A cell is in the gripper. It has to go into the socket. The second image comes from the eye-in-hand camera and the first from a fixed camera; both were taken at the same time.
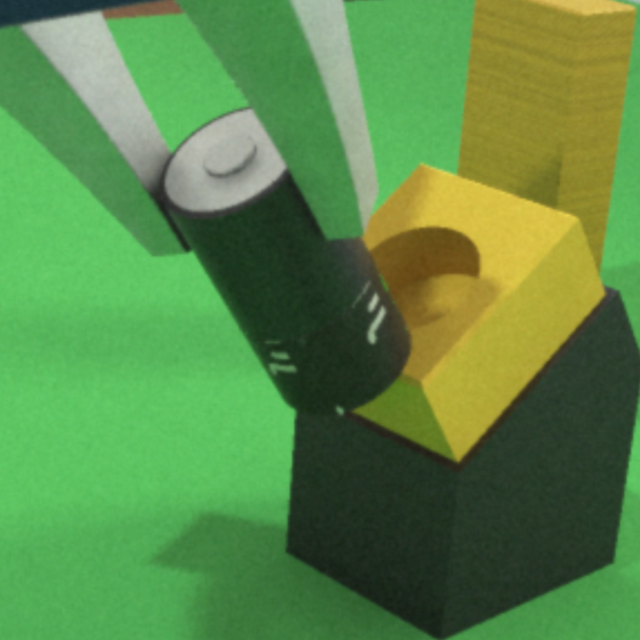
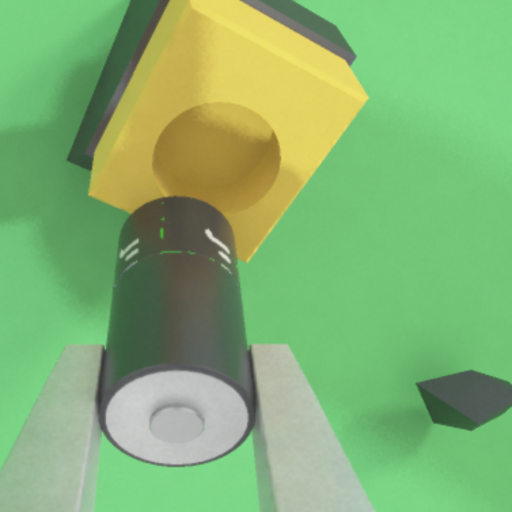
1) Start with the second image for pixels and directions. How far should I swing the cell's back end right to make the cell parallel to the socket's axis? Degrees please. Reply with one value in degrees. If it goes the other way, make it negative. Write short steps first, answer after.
Tip at (176, 245)
50 mm back along its center line: (176, 420)
If it were straight, that would be at (185, 420)
The difference has a component of 8.1 px left
At about 6.07 px/mm, that's 8.1 / 6.07 = 1.3 mm
Its back end leans asin(1.3 / 50) = 1° that way, so its tip points right
Answer: +1
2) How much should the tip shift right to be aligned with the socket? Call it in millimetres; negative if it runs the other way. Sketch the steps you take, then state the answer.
Tip at (176, 245), socket at (216, 163)
Gap along the axis ≈ 0.5 mm
Pushed straight in, it lands at (176, 243)
Its miss has a component of 47.0 px left
Scale that way ≈ 4.66 px/mm
Offset = 47.0 / 4.66 = 10.1 mm
Answer: +10.1
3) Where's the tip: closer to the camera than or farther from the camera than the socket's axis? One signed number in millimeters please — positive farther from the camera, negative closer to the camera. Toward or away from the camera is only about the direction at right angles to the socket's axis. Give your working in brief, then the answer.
The second image: tip at (176, 245), socket at (216, 163)
The first image: tip at (344, 361), socket at (411, 278)
Let g be the gap along the axis, d the offset away from the second image's camera, and s the offset to the right in the second image
s ≈ -10.1 mm
In the second image it looks 16.4 mm out along the axis: 0.48 g + 0.87 d + 0.07 s = 16.4
In the first image it looks -8.4 mm out along the axis: 0.75 g - 0.6 d - 0.28 s = -8.4
Solving: g = 0.5 mm, d = 19.4 mm
Answer: +19.4
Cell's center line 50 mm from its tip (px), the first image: (231, 158)
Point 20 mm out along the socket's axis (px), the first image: (376, 200)
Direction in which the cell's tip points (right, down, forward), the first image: [0.37, 0.62, 0.69]
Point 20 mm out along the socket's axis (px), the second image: (224, 215)
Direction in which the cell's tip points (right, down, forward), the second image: [0.00, -0.62, 0.78]
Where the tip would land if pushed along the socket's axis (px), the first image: (344, 363)
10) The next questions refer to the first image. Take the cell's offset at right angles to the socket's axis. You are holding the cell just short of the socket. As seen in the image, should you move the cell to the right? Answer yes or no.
Yes
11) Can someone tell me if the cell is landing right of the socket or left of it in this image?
It's landing left of it.
